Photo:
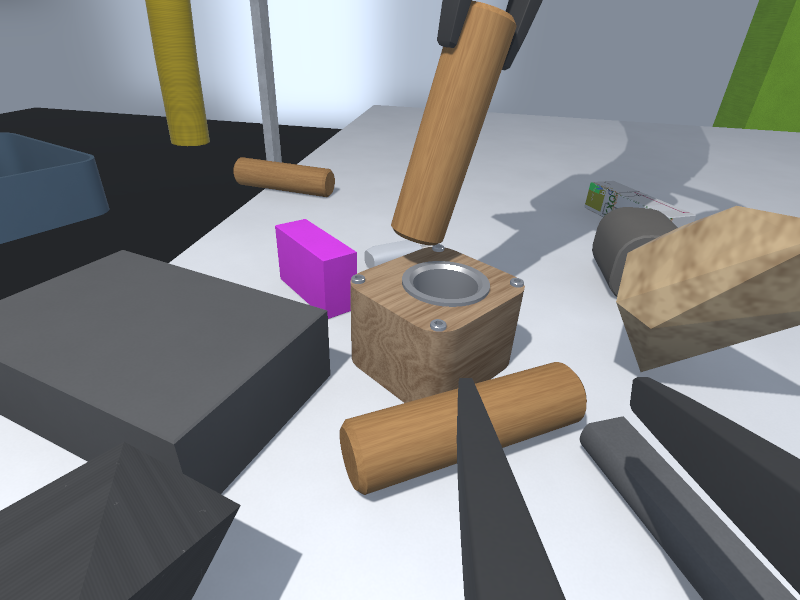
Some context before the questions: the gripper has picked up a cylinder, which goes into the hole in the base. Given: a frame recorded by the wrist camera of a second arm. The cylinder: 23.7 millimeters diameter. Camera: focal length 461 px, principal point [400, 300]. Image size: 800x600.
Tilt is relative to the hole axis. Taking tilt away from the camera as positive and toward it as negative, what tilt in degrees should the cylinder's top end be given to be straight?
-9.0°

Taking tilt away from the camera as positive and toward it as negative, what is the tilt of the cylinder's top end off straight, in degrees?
+9.0°

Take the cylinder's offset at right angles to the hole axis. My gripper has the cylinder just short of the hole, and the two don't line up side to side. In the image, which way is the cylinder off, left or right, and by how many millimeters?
Left, 14 mm

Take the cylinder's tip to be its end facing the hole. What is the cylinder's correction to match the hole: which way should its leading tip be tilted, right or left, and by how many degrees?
Right, 13.4 degrees

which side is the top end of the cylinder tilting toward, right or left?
right

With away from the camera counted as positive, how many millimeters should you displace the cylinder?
-18 mm

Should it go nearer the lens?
Yes

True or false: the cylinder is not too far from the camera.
False
